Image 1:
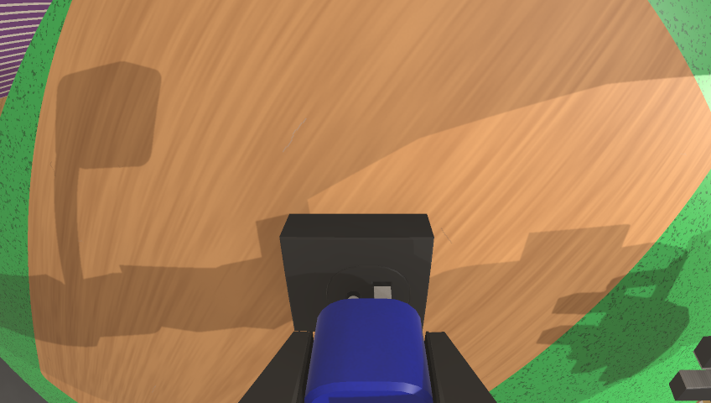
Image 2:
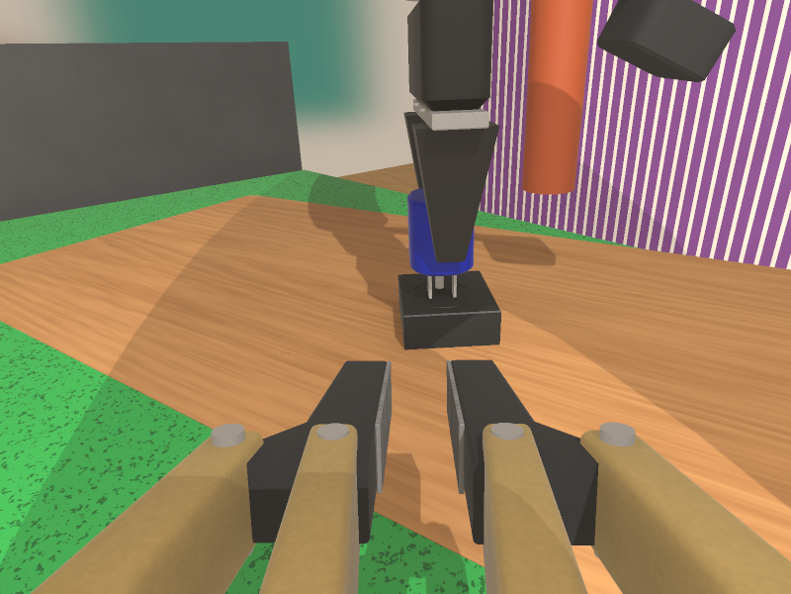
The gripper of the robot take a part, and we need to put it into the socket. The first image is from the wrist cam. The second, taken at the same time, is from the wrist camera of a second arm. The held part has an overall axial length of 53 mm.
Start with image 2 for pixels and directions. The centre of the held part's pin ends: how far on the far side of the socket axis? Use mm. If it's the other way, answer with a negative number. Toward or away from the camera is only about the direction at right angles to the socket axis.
0
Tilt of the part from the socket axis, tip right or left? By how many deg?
0°
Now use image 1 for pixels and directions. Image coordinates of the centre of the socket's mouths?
x=368, y=297
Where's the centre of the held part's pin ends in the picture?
x=368, y=299
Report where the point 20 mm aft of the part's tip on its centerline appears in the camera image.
x=368, y=336
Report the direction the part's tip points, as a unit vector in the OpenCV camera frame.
[0.03, -0.43, 0.90]
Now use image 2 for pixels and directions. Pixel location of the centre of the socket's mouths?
x=440, y=294
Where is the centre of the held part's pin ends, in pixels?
x=440, y=292
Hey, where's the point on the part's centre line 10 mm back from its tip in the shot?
x=440, y=274
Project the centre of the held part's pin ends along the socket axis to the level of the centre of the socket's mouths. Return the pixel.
x=440, y=294
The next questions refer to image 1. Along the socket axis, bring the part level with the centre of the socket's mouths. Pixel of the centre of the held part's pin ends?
x=368, y=297
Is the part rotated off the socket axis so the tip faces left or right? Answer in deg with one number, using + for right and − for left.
0
